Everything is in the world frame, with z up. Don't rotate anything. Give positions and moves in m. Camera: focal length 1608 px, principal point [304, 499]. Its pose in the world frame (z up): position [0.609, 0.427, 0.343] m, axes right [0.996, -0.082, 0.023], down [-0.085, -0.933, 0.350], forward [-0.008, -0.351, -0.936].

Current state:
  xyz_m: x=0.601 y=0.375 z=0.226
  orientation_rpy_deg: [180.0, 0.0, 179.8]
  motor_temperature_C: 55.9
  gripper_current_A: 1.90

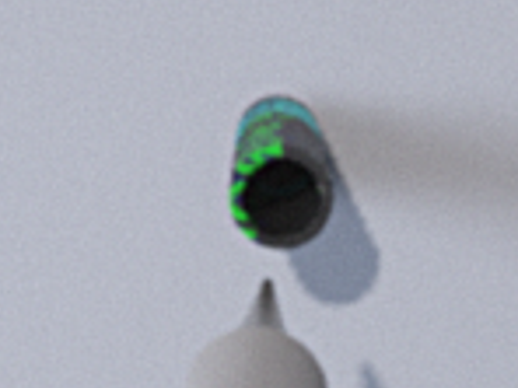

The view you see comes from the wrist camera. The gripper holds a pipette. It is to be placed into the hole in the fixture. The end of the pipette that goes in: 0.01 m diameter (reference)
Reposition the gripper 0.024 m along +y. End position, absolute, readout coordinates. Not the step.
x=0.601 y=0.399 z=0.226
